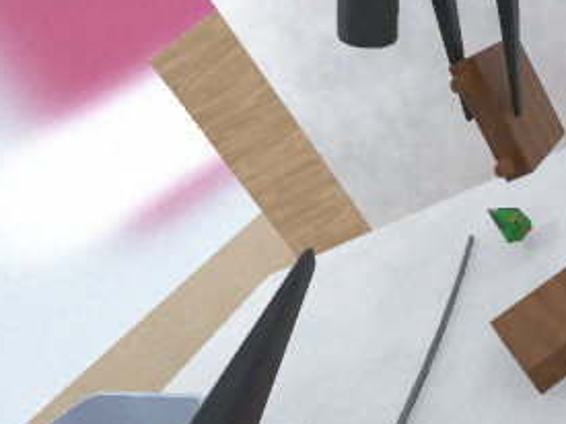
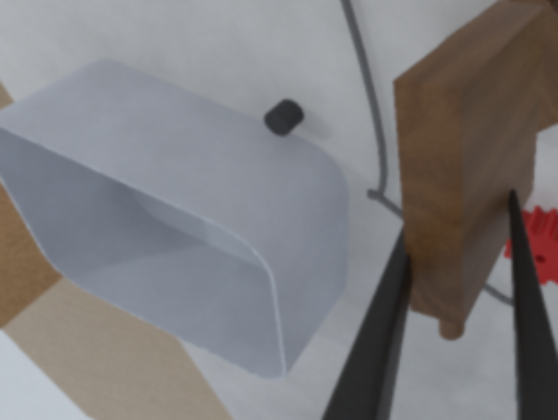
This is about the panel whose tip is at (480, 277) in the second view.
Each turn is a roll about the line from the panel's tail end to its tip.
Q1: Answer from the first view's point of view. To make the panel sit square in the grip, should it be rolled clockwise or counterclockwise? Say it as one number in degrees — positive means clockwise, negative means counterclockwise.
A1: +19.8
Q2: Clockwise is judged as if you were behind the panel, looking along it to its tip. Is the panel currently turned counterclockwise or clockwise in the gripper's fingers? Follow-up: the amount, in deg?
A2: 19.8° clockwise
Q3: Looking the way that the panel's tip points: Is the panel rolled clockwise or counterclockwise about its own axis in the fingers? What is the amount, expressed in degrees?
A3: 19.8° clockwise
